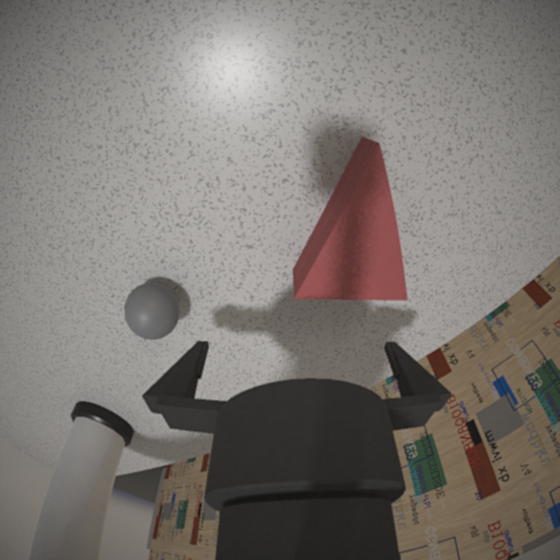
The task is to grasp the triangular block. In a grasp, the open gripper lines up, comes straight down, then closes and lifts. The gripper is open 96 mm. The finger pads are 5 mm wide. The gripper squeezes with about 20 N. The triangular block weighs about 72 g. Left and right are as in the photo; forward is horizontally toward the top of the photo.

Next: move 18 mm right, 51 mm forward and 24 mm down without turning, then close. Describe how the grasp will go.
It's held firmly, and lifts cleanly.
